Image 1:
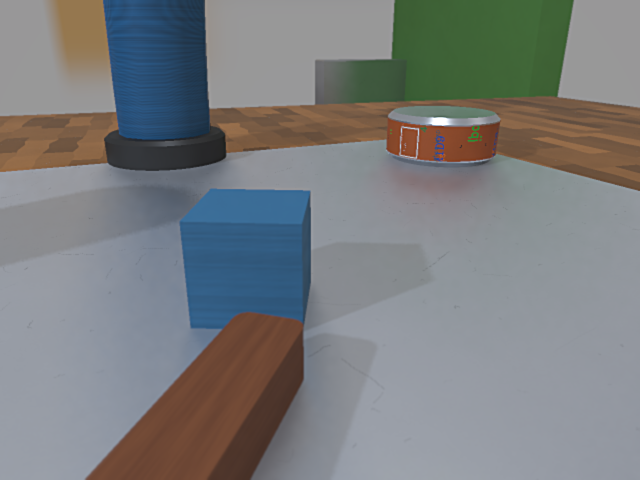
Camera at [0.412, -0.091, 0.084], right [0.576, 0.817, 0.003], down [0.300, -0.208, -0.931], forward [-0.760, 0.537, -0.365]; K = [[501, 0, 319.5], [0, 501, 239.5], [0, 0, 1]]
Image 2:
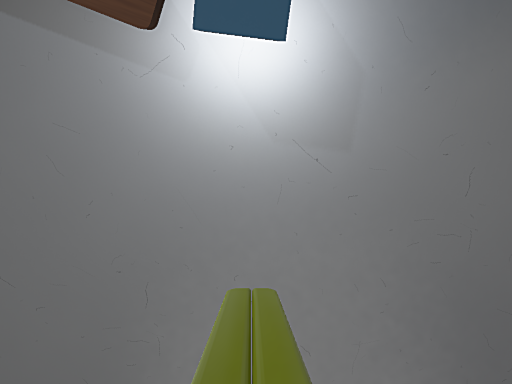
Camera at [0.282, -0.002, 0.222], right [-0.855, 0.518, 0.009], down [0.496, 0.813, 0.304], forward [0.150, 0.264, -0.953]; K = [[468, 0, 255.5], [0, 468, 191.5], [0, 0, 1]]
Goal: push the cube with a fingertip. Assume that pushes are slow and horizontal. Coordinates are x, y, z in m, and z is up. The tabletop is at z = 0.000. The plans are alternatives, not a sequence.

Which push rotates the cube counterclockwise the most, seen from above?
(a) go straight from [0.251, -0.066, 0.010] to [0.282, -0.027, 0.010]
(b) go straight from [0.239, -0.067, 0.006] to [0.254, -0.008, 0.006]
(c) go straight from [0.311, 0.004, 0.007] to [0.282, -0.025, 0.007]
(a)

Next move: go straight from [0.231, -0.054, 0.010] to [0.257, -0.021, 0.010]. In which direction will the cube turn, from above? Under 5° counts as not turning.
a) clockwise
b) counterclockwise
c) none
a
